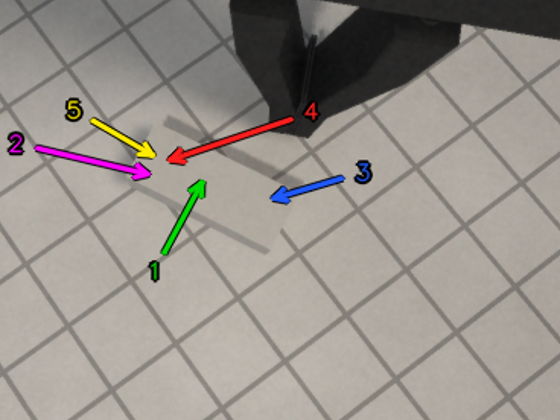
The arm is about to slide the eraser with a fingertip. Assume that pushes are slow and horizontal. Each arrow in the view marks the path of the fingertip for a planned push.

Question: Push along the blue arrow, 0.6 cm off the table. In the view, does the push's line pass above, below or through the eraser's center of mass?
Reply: Below it

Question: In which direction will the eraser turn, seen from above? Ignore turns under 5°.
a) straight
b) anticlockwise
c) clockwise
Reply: c
